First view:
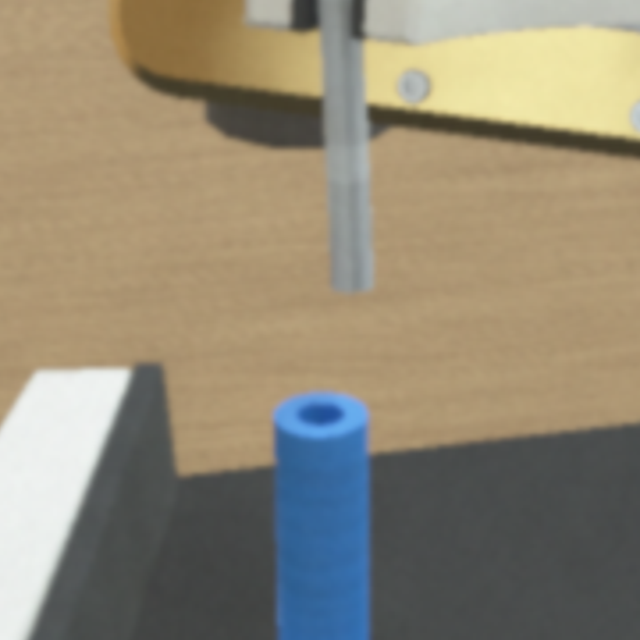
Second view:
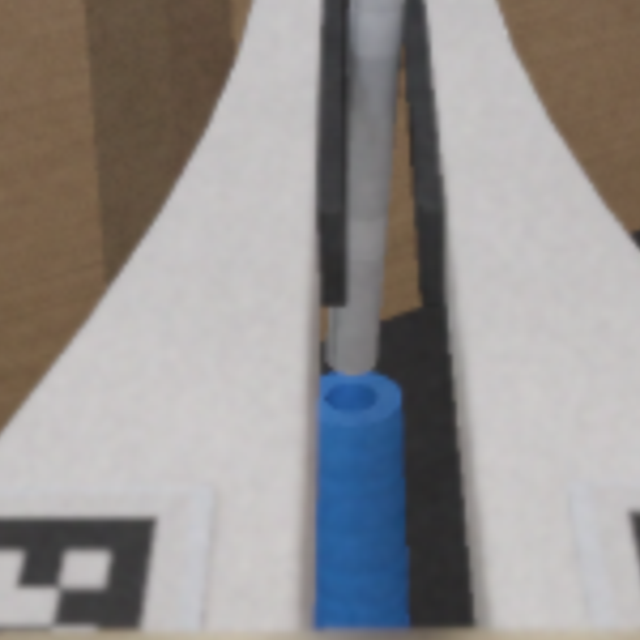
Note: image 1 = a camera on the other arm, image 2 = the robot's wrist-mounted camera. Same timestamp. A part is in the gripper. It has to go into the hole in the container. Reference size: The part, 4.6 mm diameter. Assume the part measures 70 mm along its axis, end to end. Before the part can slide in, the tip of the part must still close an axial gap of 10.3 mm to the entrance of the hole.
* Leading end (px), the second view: (351, 358)
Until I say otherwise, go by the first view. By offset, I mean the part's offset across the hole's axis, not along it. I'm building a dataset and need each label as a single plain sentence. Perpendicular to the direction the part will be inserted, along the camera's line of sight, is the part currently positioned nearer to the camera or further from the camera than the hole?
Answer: It is positioned further from the camera.
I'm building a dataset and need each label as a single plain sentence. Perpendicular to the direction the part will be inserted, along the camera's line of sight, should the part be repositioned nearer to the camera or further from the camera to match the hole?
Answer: It should be repositioned nearer to the camera.
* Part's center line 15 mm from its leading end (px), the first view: (346, 150)
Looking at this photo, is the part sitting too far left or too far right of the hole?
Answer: It's sitting too far right.
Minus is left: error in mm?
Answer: 4 mm
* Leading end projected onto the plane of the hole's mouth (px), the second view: (355, 459)
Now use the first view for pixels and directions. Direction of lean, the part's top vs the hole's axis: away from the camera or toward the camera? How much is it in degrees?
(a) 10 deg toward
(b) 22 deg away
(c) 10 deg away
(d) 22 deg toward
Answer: c
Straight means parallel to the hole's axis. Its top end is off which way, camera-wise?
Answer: Away from the camera.
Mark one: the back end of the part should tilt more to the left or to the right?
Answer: right
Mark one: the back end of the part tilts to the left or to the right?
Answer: left
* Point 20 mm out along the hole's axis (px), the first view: (318, 240)
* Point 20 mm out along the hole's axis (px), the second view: (343, 208)
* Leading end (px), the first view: (352, 287)
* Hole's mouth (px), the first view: (320, 414)
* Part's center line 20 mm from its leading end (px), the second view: (365, 166)
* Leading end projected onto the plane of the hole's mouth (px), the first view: (353, 372)
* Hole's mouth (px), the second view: (351, 397)
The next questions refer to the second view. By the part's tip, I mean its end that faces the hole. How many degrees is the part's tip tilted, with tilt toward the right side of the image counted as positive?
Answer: -5°
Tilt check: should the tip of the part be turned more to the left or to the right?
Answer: right
